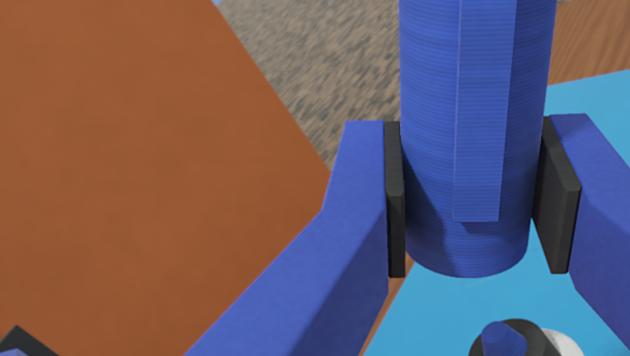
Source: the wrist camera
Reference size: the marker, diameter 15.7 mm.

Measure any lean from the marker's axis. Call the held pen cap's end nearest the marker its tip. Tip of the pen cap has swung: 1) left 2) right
1
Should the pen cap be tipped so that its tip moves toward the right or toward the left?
Its tip should move toward the right.
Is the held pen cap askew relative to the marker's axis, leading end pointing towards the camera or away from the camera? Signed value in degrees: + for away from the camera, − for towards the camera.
+6.8
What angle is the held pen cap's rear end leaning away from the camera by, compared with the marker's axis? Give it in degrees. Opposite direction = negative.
-6.8
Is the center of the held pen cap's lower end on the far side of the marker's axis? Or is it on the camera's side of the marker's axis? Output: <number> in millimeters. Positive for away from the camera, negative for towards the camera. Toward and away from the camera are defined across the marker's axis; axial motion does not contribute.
-2
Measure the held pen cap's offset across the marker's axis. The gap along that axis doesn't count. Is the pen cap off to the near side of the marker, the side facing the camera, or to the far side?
near
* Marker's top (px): (493, 331)
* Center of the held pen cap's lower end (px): (464, 239)
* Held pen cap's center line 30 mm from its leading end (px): (474, 47)
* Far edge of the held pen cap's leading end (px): (445, 206)
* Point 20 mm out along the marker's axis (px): (442, 249)
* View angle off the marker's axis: 46.4°
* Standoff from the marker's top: 21 mm
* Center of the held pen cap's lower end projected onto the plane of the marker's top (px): (516, 326)
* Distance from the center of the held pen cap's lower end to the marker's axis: 4 mm
